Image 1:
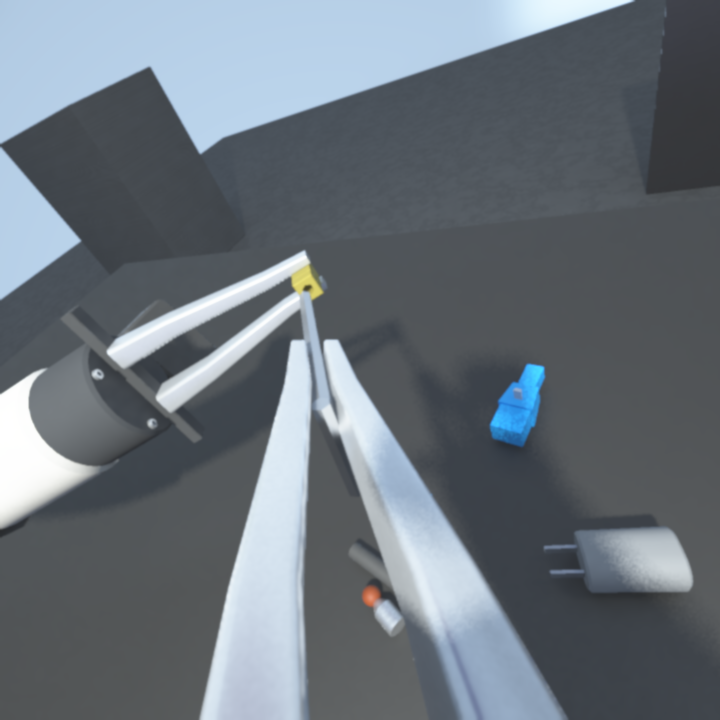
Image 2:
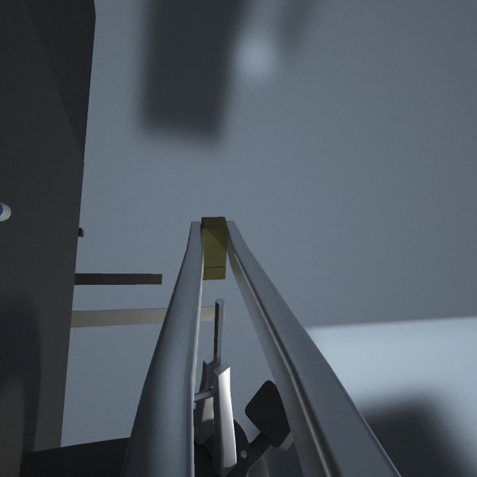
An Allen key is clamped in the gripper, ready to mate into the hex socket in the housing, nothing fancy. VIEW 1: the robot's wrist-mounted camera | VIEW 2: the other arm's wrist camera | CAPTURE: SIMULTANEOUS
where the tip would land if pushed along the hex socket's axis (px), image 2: (221, 273)
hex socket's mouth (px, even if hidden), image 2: (213, 273)
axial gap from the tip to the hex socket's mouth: 16.4 mm
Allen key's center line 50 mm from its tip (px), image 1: (315, 359)

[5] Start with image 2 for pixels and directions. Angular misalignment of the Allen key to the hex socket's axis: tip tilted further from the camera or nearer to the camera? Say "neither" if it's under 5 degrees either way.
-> neither
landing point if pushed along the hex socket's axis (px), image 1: (302, 283)
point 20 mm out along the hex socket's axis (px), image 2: (212, 306)
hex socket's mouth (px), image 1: (308, 289)

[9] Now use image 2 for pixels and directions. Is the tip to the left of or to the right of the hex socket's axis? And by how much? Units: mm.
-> right, 3.7 mm
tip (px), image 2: (220, 301)
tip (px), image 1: (305, 296)
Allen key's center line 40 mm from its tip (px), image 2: (217, 354)

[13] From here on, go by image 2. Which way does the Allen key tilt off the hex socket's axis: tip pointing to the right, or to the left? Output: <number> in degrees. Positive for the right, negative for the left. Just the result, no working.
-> 0
